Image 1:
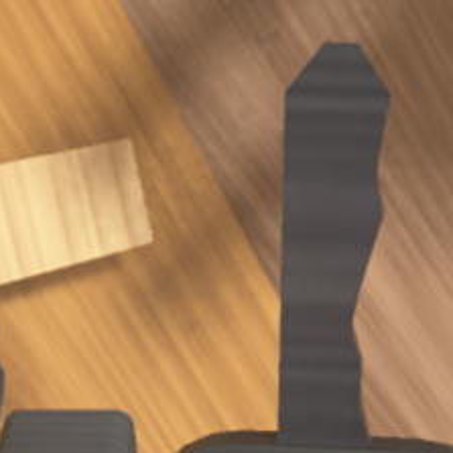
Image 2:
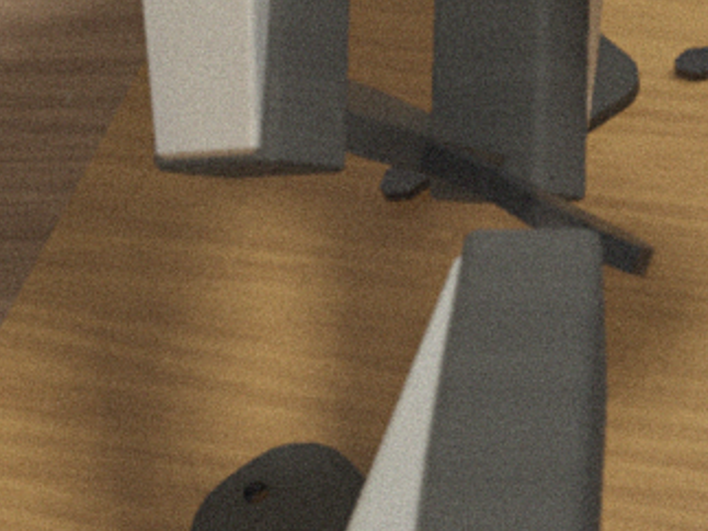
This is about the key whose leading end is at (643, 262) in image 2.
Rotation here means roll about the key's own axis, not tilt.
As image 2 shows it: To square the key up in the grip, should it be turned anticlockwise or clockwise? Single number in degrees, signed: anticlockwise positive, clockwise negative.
4.2

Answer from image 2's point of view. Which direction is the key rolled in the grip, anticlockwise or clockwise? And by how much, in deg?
clockwise, 4.2 deg

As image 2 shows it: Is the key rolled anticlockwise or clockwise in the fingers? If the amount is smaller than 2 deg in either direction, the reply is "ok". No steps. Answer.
clockwise
